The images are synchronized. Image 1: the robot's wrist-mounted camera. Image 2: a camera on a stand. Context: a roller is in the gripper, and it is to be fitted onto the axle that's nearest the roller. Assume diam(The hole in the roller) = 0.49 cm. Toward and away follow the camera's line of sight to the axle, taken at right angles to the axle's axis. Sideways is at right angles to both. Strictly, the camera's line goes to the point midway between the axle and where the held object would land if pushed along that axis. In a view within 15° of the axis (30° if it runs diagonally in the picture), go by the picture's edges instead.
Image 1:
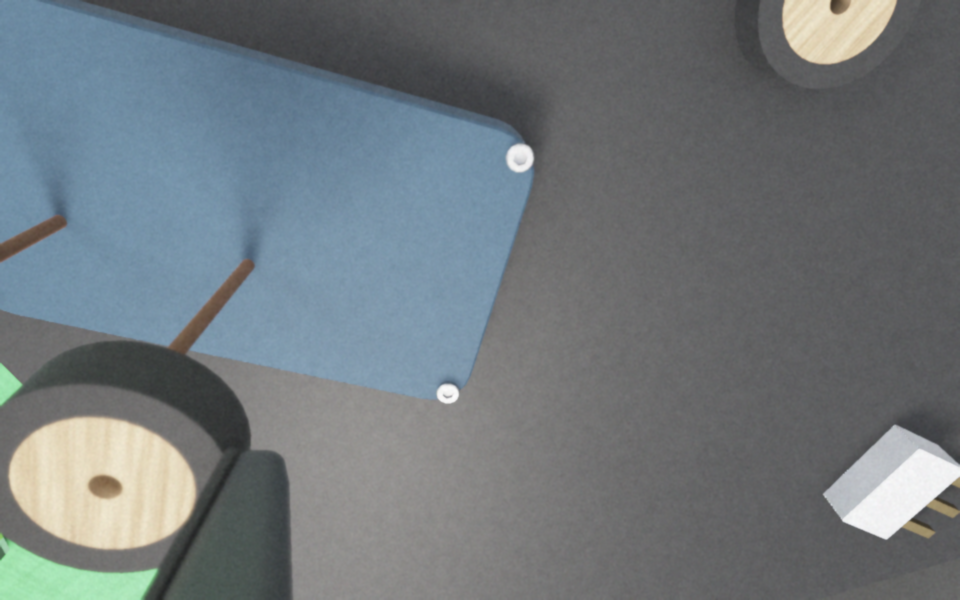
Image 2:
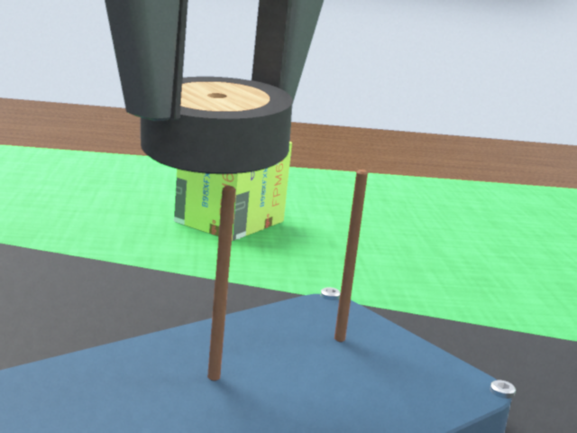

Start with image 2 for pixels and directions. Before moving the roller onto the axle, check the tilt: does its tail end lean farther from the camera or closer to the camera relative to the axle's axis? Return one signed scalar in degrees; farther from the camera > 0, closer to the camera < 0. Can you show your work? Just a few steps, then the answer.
If it were straight, the roller would be seen about 76° from end-on
It's seen about 71° from end-on
Its tail end leans 76 - 71 = 5° closer to the camera, so its leading end points farther from the camera
Answer: -5
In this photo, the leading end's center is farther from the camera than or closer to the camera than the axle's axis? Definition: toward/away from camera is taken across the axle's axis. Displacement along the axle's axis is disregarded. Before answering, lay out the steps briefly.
Image 2: leading end at (215,148), axle at (229,186)
Image 1: leading end at (140,431), axle at (150,382)
Let g be the gap along the axis, d the offset away from image 2's camera, and s the offset to the right in image 2
s ≈ -4.2 mm
In image 2 it looks 9.3 mm out along the axis: 0.96 g + 0.28 d = 9.3
In image 1 it looks 7.6 mm out along the axis: 0.69 g + 0.72 d - 0.1 s = 7.6
Solving: g = 9.4 mm, d = 1.0 mm
Answer: farther
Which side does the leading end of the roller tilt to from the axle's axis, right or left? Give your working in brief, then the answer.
Leading end at (215,148)
10 mm back along its center line: (216,110)
If it were straight, that would be at (218,109)
The difference has a component of 1.6 px left
At about 4.07 px/mm, that's 1.6 / 4.07 = 0.4 mm
Its tail end leans asin(0.4 / 10) = 2° that way, so its leading end points right
Answer: right
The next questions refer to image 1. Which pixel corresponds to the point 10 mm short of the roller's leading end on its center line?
(115,470)
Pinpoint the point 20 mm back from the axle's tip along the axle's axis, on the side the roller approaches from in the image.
(88,456)
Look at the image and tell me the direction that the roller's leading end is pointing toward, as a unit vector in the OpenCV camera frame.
[-0.13, -0.42, 0.90]
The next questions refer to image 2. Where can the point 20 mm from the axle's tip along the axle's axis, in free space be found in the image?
(235,109)
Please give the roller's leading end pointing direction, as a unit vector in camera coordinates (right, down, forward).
[-0.07, 0.91, 0.41]
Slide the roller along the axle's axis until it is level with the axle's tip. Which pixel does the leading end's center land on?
(212,184)
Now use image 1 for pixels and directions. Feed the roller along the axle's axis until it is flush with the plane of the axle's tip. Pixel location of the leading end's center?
(165,399)
